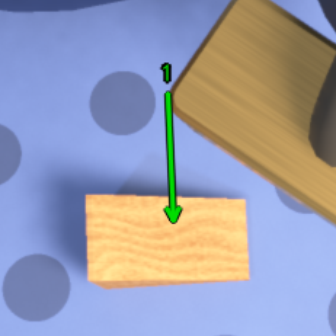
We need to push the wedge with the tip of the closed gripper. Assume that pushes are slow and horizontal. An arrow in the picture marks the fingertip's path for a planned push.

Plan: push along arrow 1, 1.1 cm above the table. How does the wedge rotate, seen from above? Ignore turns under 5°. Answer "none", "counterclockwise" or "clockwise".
clockwise

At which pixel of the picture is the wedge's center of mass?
[151, 242]

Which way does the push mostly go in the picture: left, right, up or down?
down

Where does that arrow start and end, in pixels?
From [167, 93] to [173, 220]
